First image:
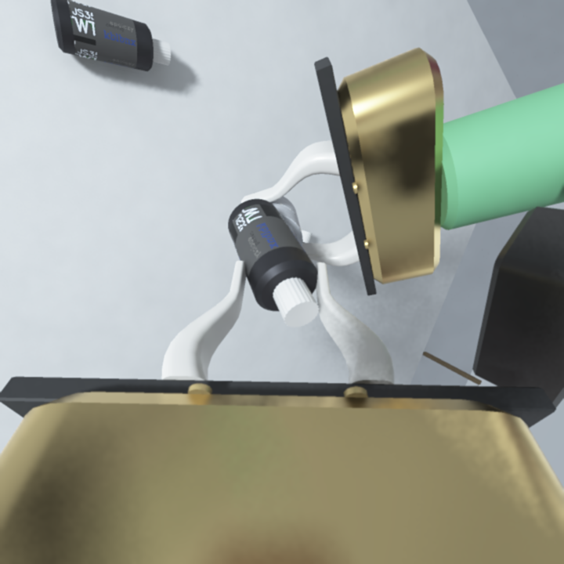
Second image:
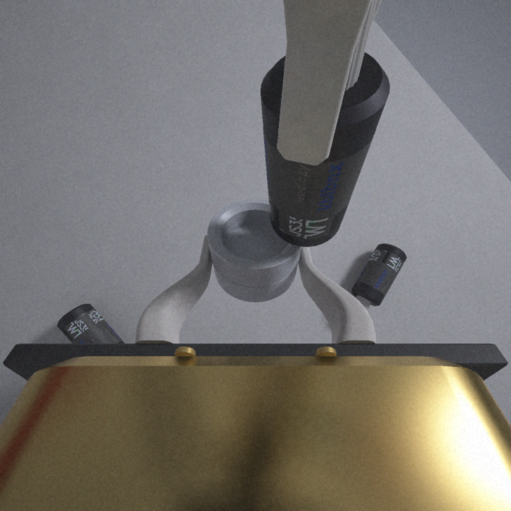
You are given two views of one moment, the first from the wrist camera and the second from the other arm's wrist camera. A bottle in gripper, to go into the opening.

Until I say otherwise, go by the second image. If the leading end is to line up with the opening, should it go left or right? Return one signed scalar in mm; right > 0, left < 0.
-17.9
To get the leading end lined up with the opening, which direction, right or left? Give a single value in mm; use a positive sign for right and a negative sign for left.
-17.9
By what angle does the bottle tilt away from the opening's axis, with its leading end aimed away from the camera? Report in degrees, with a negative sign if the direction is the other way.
14
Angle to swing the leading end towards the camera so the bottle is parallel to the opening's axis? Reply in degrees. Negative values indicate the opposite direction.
14
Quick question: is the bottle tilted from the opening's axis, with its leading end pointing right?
yes
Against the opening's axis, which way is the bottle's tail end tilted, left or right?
left
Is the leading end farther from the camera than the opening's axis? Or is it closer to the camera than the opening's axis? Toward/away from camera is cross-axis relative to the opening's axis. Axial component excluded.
farther
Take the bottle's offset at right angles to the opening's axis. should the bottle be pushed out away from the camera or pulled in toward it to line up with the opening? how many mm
pulled in toward the camera, 4.0 mm
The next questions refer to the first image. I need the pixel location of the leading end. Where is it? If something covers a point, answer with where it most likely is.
(253, 221)
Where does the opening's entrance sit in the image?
(269, 243)
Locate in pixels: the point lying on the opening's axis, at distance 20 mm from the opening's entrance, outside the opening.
(272, 267)
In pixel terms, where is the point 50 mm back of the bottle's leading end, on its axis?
(289, 290)
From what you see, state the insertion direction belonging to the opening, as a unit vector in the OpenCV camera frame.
[-0.09, -0.68, 0.73]
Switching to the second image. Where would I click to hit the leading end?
(304, 218)
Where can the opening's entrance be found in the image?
(255, 229)
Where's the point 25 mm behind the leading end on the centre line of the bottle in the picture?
(311, 169)
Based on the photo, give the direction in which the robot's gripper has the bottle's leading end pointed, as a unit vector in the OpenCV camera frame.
[0.09, 0.43, 0.90]
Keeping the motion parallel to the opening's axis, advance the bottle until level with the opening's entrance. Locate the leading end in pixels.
(303, 226)
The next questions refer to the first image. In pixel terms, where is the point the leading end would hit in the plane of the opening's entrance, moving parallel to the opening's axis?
(252, 217)
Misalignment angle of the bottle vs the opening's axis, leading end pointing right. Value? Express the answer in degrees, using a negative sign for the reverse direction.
-14
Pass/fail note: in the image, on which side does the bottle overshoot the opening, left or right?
Left
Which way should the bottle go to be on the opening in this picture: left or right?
right
